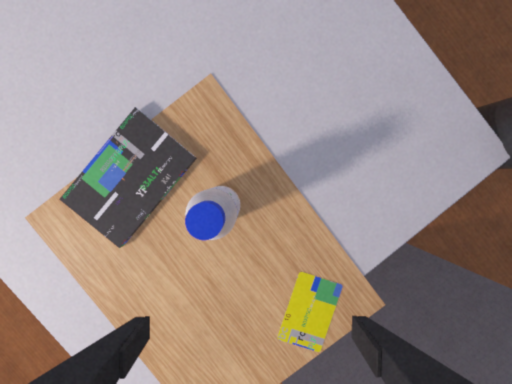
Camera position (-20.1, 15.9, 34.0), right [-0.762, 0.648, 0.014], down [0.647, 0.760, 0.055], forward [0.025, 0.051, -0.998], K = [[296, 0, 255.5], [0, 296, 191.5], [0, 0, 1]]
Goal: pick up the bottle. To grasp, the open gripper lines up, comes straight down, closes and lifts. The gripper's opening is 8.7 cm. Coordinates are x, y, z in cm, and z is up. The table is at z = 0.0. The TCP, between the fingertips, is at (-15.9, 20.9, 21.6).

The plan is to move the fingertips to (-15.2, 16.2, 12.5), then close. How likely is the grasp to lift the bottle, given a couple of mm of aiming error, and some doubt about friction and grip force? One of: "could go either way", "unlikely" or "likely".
could go either way

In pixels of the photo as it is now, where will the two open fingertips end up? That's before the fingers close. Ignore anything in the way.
(143, 222) and (262, 222)
